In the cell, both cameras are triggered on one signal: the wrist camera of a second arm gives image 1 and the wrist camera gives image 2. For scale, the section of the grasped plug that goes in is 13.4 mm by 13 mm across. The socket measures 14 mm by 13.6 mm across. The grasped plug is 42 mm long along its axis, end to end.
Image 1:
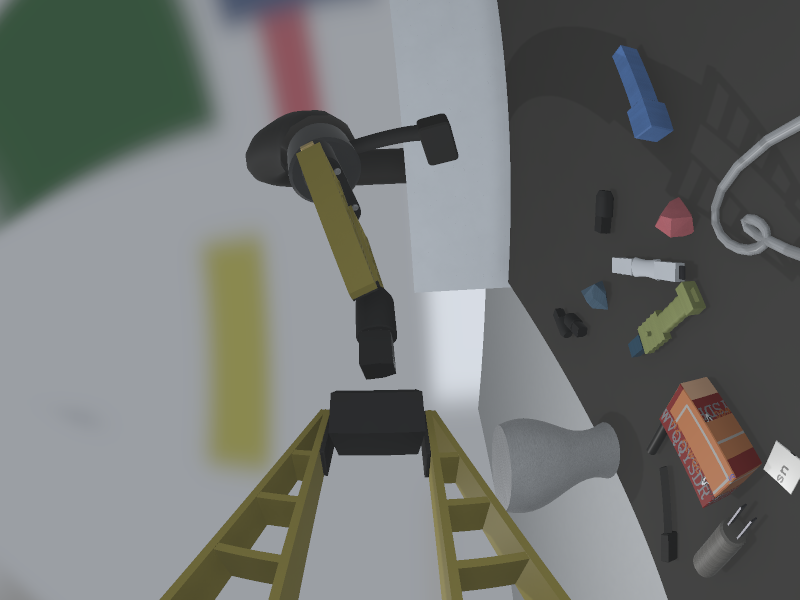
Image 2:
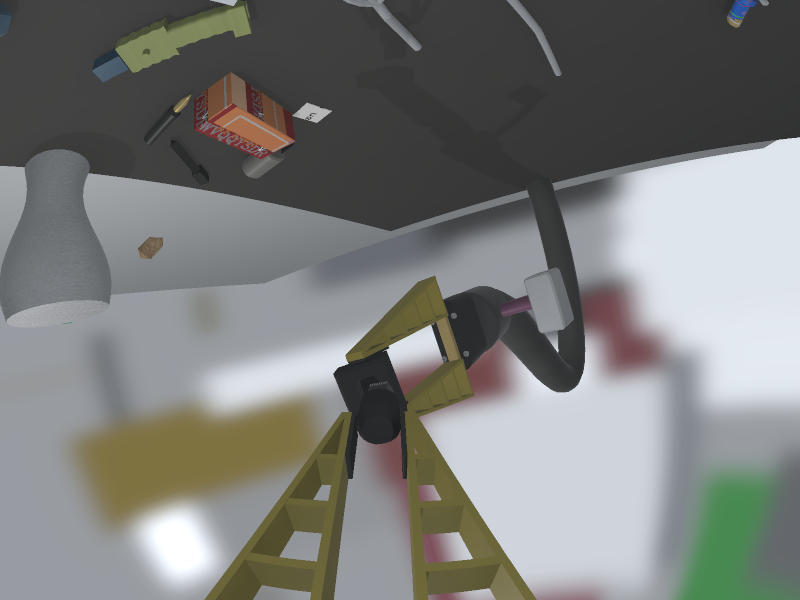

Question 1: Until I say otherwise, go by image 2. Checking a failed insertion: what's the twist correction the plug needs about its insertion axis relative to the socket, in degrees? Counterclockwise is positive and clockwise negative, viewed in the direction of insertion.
9°
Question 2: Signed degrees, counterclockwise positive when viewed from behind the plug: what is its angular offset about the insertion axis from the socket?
-9
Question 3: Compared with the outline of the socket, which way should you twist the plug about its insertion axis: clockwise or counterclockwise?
Twist it counterclockwise.
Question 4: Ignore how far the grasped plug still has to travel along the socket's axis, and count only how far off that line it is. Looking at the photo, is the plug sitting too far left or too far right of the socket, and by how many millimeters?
Too far right, 6.1 mm
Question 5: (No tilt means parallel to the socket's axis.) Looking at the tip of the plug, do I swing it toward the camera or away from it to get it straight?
Away
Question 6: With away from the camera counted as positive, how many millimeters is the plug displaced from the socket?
-2.4 mm
